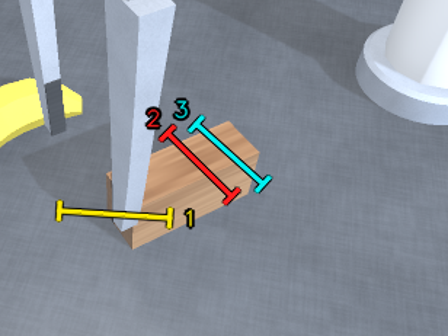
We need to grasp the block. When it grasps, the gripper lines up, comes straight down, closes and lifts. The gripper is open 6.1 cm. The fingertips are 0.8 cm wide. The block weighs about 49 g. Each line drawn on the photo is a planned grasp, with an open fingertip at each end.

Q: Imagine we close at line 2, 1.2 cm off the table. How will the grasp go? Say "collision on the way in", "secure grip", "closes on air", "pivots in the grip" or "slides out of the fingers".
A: secure grip
